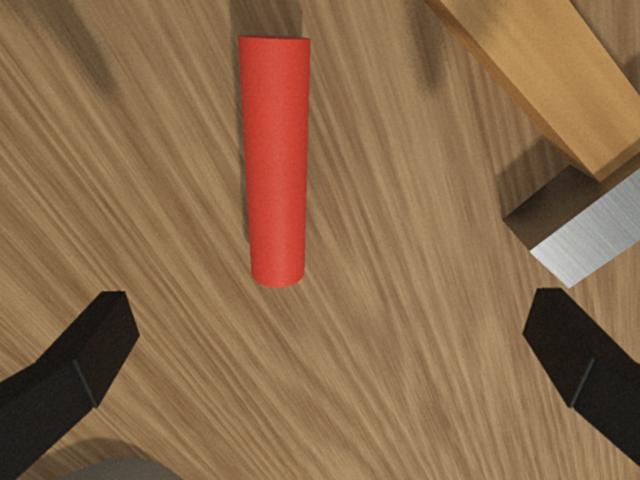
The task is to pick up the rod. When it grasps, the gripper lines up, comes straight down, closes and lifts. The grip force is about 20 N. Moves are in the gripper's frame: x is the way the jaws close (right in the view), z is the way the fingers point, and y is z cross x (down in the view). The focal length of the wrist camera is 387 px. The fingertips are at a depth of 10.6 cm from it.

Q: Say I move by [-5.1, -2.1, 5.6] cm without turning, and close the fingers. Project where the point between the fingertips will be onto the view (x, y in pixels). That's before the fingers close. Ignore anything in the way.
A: [189, 171]

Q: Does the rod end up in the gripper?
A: Yes.
